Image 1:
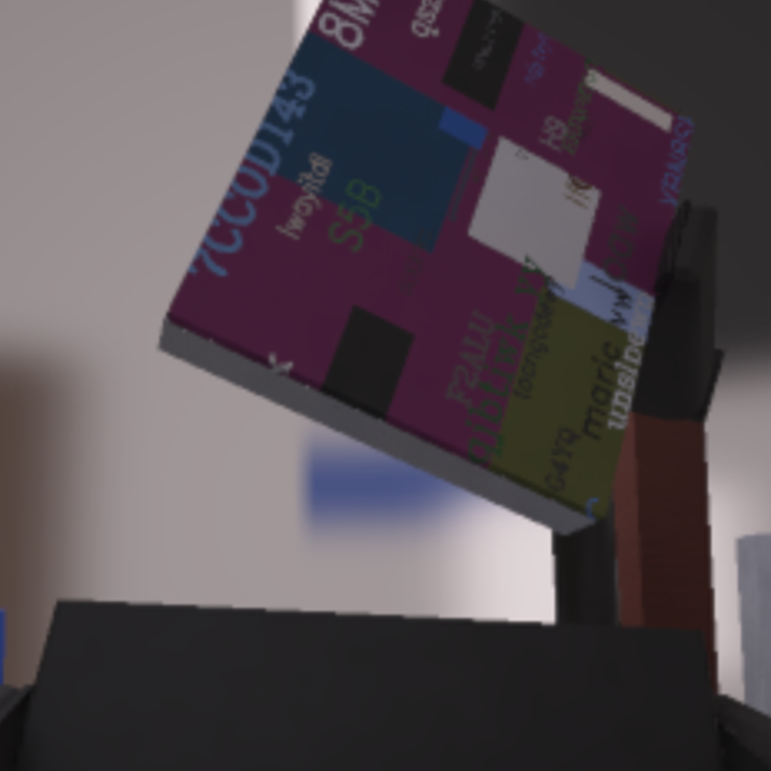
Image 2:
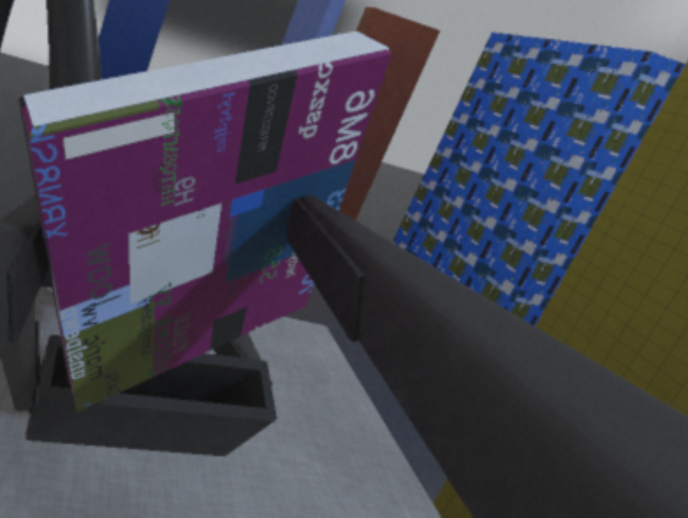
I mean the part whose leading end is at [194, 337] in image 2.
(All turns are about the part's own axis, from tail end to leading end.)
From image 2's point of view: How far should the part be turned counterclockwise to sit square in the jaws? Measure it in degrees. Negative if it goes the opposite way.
-23
